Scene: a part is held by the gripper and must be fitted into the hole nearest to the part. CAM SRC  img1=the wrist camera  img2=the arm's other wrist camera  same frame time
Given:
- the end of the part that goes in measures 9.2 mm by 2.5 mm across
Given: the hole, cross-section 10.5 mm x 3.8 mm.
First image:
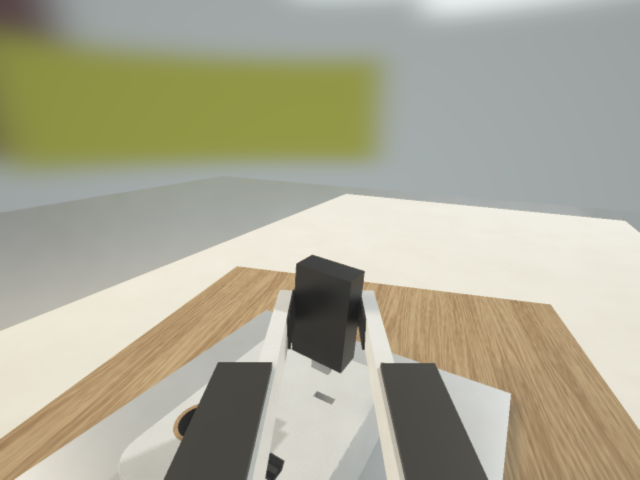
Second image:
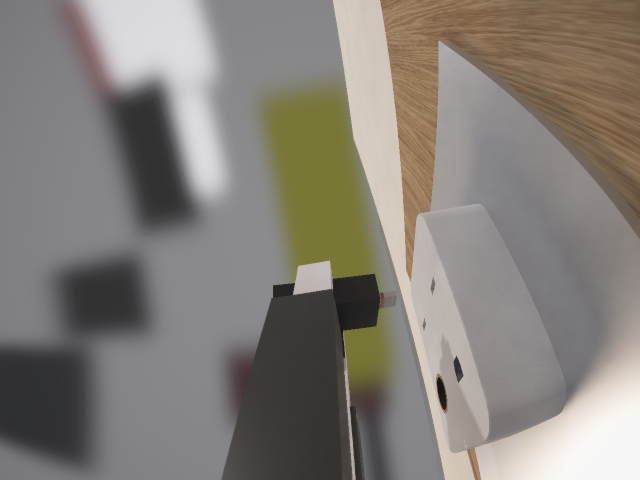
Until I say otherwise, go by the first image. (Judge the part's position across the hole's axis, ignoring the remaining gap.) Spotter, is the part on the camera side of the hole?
Yes
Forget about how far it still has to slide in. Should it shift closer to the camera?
No
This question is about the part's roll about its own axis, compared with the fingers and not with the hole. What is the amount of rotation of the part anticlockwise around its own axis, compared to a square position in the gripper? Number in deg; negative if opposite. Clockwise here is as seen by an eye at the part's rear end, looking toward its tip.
-31
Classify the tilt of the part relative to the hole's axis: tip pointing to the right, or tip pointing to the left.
left
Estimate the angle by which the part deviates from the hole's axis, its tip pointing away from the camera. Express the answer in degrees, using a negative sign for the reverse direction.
2
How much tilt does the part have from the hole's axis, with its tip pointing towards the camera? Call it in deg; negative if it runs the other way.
-2
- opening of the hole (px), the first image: (324, 397)
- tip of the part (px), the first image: (321, 369)
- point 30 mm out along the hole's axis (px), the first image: (324, 343)
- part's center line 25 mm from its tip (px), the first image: (325, 322)
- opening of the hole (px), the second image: (432, 286)
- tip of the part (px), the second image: (395, 298)
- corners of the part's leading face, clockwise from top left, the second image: (396, 291), (397, 295), (395, 305), (394, 301)
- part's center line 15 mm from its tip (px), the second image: (361, 303)
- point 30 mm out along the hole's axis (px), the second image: (367, 298)
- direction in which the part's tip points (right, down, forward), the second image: [0.99, -0.11, 0.00]
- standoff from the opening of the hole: 17.8 mm
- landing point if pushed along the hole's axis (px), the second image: (434, 291)
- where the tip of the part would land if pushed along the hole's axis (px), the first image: (321, 401)
